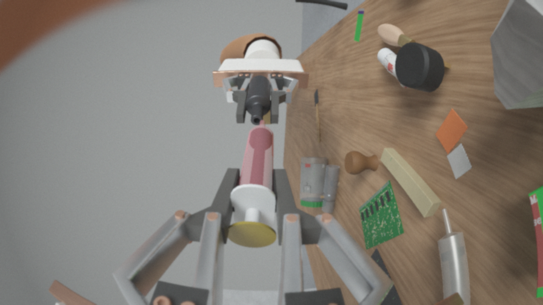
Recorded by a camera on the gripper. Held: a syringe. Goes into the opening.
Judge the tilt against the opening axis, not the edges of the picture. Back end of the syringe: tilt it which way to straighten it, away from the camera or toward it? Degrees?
Away from the camera, 6.5°
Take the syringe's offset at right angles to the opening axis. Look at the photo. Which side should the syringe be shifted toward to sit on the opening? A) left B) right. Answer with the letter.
A
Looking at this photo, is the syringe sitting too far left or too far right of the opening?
It's sitting too far right.
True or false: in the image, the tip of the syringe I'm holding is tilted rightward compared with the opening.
True
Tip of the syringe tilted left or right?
Right
